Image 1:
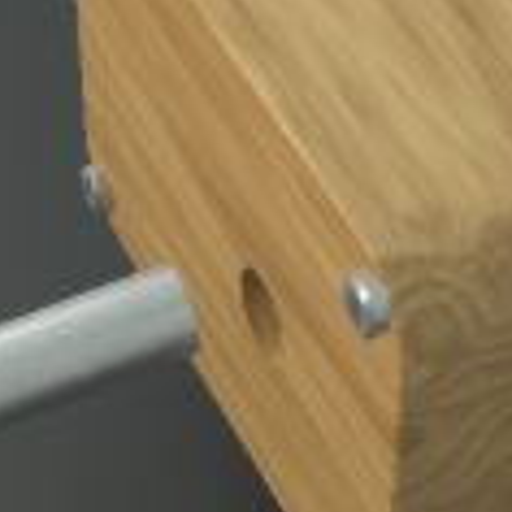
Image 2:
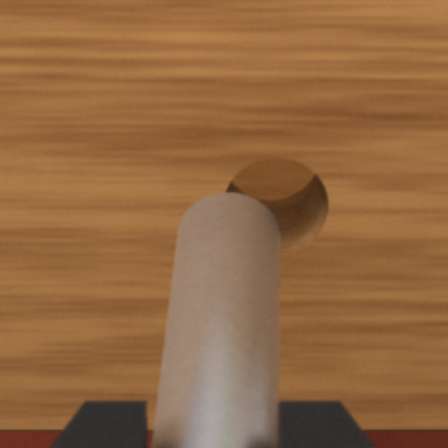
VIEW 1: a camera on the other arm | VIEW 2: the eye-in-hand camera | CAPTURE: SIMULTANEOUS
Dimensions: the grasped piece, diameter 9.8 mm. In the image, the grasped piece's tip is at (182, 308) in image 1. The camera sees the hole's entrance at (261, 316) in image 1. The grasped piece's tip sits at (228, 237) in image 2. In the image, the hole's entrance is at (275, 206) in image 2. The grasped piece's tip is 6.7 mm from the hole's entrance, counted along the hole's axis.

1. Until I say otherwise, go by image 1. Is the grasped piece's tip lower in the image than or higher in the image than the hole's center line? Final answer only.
higher

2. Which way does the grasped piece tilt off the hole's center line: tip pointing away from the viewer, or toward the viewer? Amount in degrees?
6 deg toward

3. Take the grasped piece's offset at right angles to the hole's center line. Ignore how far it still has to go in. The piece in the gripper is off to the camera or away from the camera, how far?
Away from the camera, 3 mm.

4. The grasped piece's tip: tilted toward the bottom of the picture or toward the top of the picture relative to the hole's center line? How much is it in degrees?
2 deg up

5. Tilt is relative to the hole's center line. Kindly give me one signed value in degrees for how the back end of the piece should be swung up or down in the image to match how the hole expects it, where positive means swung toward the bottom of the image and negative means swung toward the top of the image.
-2°

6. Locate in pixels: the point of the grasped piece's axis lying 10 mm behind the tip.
(90, 342)

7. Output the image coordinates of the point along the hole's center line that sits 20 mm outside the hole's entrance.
(79, 379)

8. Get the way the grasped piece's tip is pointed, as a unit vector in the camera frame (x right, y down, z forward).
[0.92, -0.34, 0.20]

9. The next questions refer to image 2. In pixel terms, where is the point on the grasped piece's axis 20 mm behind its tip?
(221, 355)

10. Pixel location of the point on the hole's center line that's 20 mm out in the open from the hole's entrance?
(284, 297)

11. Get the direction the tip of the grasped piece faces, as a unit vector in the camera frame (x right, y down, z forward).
[0.04, -0.45, 0.89]

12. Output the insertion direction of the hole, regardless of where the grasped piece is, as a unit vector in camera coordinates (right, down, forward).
[0.00, -0.36, 0.93]

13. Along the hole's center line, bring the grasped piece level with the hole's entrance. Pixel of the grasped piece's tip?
(228, 209)

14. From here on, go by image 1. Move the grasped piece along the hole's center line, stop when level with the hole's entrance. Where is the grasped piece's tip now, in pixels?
(242, 287)
